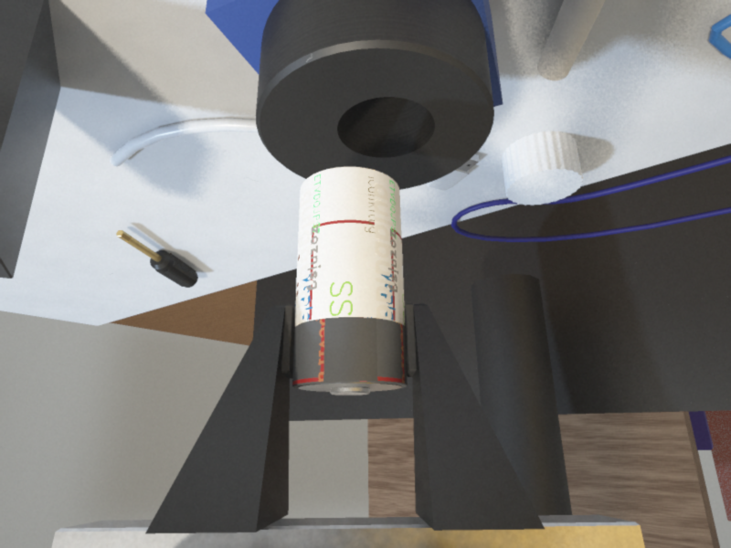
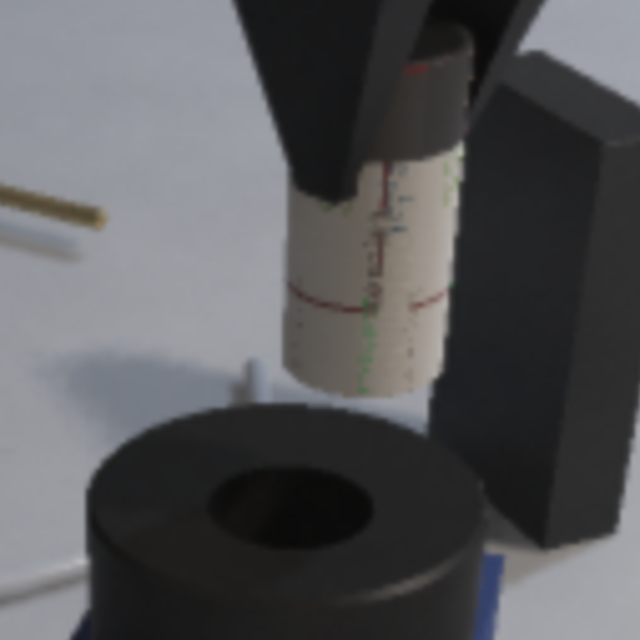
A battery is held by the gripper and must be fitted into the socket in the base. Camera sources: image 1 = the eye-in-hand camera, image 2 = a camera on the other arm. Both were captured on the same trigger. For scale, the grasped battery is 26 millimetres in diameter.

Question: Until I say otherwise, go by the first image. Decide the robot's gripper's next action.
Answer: Shift the battery 10.1 mm right and 5.9 mm away from the camera. Then push it straight in.

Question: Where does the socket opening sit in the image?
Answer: [385, 130]

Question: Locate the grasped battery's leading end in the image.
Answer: [350, 192]

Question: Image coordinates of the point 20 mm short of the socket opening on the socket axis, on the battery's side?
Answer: [387, 191]

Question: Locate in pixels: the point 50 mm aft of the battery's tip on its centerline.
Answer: [350, 388]

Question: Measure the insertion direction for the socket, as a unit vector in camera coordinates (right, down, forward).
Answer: [-0.01, -0.95, 0.32]

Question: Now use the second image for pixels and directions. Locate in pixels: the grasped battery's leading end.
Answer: [361, 363]

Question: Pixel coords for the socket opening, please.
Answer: [290, 506]

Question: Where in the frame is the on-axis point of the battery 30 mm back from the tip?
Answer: [374, 175]

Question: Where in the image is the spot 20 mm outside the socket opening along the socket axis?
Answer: [295, 395]

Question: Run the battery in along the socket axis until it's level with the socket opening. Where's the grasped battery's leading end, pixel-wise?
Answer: [352, 493]

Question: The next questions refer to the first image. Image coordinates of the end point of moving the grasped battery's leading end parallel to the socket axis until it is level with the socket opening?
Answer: [350, 117]
